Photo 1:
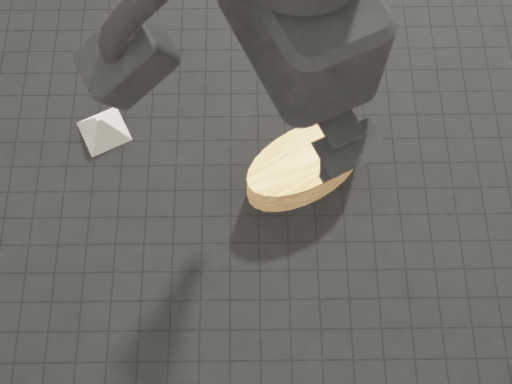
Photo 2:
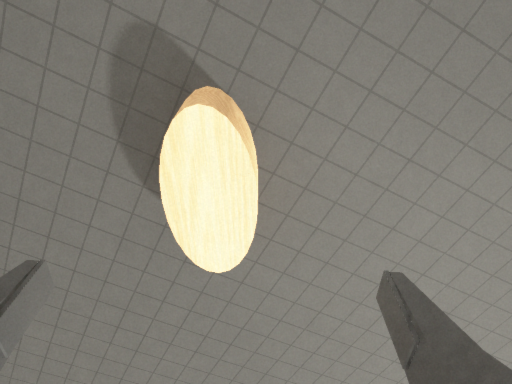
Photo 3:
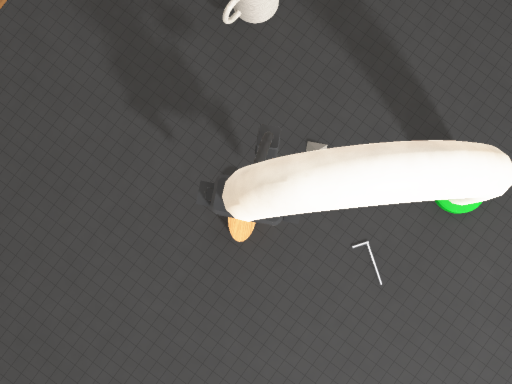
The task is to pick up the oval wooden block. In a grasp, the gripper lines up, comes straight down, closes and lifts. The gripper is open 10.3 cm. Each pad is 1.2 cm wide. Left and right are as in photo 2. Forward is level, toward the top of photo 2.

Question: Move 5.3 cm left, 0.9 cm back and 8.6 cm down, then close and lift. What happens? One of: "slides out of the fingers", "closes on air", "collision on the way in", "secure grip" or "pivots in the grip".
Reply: collision on the way in

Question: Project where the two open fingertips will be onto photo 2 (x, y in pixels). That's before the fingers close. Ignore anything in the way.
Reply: (39, 171) and (231, 178)

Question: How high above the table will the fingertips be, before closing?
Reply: 1.1 cm

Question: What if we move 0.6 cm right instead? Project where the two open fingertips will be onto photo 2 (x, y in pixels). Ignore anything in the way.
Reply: (70, 273) and (398, 284)

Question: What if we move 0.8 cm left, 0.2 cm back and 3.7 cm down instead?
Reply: (78, 213) and (331, 222)

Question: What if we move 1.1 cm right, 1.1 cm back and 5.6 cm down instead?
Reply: (142, 205) and (362, 213)
